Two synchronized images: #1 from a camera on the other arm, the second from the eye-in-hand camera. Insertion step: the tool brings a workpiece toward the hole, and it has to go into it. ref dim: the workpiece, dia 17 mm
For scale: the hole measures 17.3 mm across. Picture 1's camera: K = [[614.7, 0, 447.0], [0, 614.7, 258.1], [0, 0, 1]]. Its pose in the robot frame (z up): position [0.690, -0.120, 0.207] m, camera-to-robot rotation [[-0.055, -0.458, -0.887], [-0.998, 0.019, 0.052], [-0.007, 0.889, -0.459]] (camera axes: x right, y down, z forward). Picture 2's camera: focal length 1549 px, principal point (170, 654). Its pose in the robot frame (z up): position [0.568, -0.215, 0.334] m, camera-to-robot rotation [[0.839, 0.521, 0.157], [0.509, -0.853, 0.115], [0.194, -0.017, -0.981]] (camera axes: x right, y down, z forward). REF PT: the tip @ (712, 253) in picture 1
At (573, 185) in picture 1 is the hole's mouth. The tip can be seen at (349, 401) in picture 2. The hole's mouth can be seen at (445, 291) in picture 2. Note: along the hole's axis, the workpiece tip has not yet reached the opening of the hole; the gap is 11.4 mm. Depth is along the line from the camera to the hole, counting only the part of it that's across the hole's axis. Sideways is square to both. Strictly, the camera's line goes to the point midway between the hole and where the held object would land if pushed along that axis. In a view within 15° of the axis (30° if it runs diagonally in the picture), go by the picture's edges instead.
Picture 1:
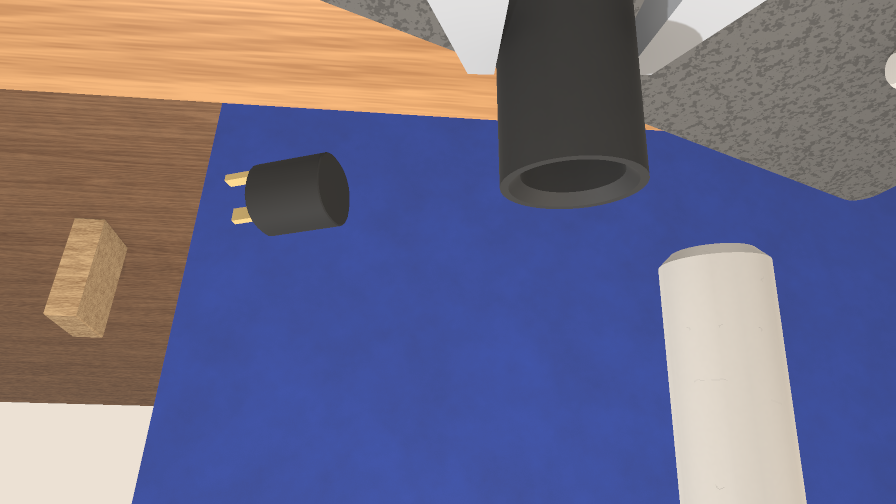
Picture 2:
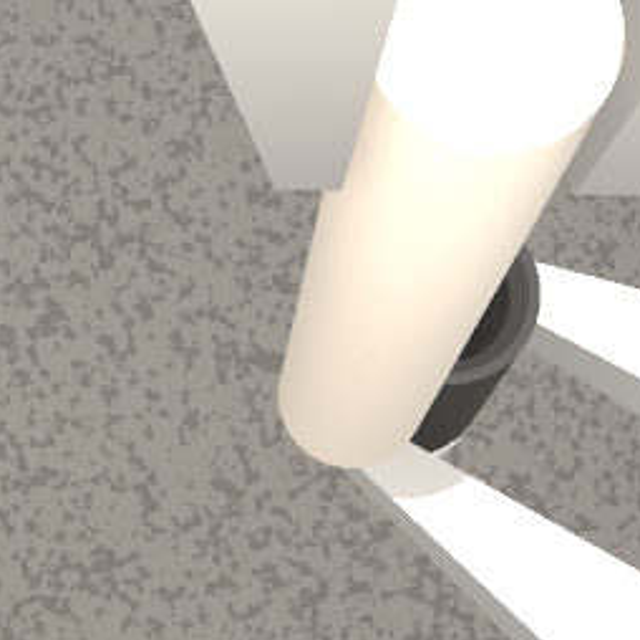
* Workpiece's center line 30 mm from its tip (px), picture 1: (734, 446)
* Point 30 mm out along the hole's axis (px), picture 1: (584, 369)
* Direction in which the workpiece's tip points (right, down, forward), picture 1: [-0.01, -0.97, 0.25]
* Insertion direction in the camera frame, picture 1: [-0.01, -0.97, 0.25]
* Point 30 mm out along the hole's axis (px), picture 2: (495, 189)
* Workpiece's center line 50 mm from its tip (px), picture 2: (416, 228)
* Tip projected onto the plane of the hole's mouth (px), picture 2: (338, 428)
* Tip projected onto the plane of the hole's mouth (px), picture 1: (704, 188)

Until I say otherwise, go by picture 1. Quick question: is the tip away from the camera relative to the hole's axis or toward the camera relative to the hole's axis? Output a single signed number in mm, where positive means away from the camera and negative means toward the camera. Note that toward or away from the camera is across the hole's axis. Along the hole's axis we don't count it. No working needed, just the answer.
+8.6

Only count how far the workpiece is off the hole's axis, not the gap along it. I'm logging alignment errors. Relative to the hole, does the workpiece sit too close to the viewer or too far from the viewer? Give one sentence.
It sits too far from the viewer.

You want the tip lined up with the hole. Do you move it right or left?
Left

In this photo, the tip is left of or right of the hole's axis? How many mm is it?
Right, 20.7 mm

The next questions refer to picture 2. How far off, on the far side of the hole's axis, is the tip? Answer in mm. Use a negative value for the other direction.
-21.8

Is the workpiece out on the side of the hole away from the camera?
No
